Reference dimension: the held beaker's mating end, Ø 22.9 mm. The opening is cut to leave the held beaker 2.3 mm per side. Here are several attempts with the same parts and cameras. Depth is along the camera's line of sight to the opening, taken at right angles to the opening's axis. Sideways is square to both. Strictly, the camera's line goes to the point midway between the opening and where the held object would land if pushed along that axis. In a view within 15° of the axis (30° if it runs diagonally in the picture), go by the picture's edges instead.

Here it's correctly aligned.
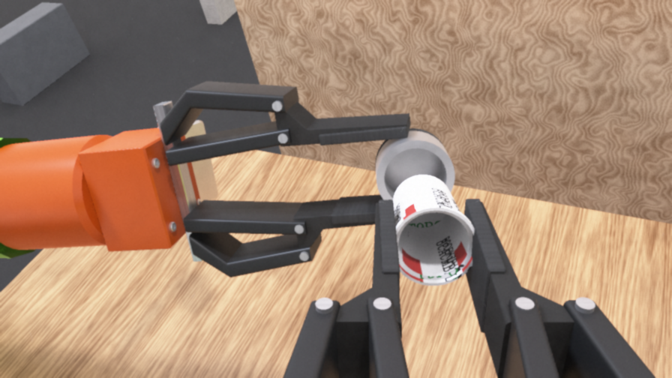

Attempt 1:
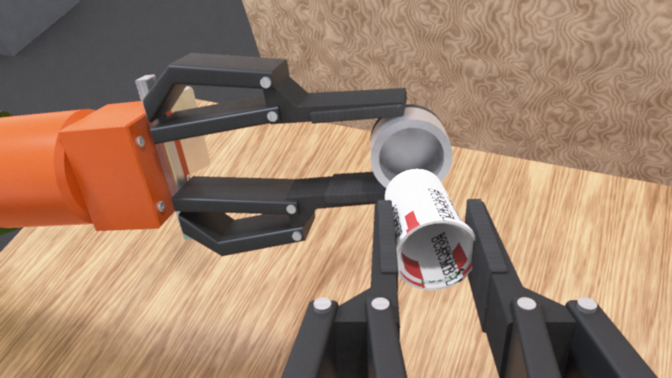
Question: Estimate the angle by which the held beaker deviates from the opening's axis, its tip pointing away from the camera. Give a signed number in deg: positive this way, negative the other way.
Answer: -5
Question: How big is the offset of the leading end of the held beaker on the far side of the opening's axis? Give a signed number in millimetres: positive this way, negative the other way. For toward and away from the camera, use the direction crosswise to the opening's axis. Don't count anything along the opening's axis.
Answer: 5.6
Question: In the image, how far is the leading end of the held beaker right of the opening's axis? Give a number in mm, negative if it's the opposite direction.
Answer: -1.9
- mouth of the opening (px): [411, 158]
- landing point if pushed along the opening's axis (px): [409, 171]

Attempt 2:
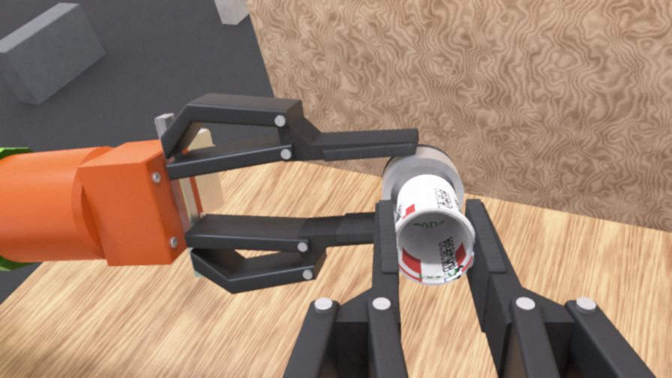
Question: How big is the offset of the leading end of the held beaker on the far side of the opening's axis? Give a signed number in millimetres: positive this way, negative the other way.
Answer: -4.3
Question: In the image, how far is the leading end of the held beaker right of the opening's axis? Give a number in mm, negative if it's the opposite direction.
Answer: 1.0
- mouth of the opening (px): [423, 197]
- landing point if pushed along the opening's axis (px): [423, 187]

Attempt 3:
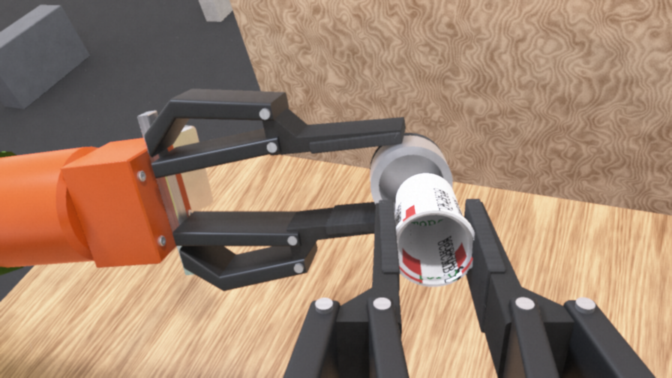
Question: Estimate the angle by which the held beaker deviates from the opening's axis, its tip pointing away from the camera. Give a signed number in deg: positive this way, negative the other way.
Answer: -1
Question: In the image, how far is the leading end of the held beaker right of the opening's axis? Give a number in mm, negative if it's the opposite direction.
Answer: 3.8
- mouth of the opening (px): [411, 185]
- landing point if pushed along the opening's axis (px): [420, 185]

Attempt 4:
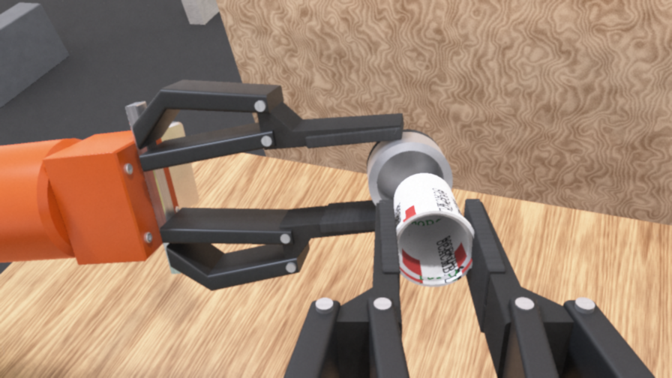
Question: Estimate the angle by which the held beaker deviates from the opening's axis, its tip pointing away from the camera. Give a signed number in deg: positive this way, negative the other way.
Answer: -1
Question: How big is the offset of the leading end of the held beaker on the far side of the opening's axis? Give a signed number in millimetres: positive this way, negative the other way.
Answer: 4.2
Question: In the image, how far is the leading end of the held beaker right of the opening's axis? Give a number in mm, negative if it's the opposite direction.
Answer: 2.4
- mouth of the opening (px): [410, 182]
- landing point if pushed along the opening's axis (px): [419, 189]
